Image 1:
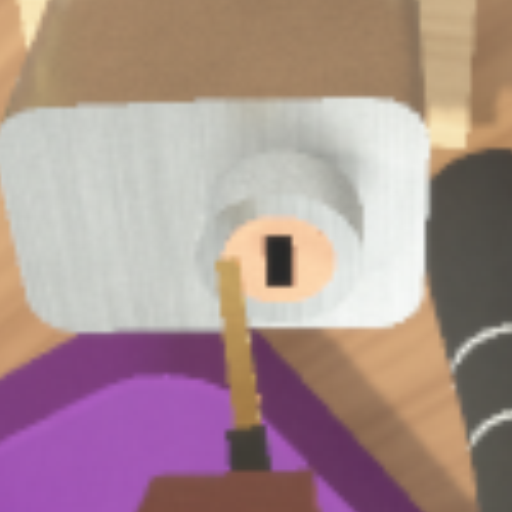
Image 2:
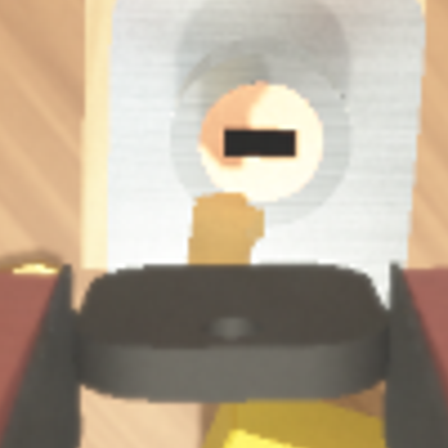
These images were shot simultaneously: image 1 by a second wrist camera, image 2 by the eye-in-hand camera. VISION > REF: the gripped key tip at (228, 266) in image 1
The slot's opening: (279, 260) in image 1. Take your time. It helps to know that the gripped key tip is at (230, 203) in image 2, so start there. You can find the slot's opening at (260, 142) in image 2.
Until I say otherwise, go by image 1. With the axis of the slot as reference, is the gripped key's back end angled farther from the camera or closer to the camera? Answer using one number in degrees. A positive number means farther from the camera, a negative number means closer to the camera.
-1
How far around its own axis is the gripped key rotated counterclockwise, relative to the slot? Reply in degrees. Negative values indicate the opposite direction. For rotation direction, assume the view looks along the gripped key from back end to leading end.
3
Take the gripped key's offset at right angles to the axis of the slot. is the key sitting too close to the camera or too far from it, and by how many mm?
too close to the camera, 2.3 mm
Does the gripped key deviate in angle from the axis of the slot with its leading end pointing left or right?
Left
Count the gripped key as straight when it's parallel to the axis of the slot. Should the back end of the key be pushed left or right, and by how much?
Left, 8°
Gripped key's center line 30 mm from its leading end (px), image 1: (252, 461)
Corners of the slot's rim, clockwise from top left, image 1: (263, 234), (292, 234), (295, 286), (266, 286)
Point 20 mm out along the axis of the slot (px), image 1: (271, 381)
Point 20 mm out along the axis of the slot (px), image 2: (266, 206)
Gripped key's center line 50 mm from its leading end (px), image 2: (231, 363)
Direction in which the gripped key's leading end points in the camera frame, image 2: [0.03, 0.02, 1.00]
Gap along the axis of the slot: 4.5 mm
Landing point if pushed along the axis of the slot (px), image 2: (230, 189)
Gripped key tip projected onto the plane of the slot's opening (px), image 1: (231, 241)
